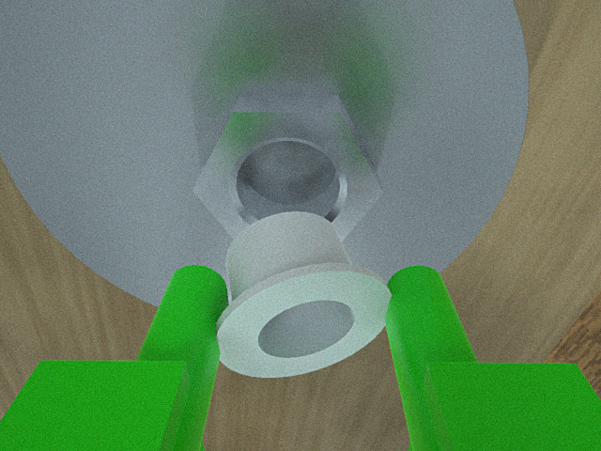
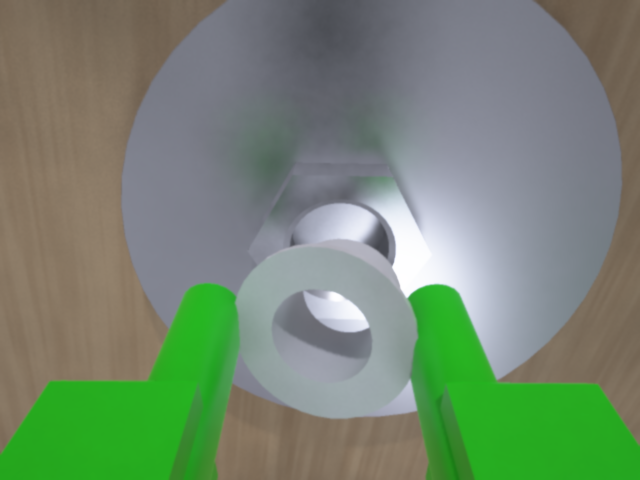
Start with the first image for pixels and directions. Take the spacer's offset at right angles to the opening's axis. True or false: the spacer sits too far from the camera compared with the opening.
True
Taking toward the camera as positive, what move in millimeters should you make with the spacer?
1.8 mm
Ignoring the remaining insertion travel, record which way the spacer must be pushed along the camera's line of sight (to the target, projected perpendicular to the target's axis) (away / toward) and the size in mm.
Toward, 1.8 mm
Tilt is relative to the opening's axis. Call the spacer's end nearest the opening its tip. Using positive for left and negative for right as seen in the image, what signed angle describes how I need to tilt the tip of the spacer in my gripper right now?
-15°
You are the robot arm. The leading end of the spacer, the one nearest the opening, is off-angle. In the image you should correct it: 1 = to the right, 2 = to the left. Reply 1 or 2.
1
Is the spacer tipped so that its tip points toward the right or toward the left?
Its tip points toward the left.
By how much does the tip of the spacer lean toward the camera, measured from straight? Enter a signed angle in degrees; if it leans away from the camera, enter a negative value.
7°
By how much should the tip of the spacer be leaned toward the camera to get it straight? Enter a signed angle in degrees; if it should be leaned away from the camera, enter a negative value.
-7°
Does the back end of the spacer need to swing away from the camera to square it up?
No
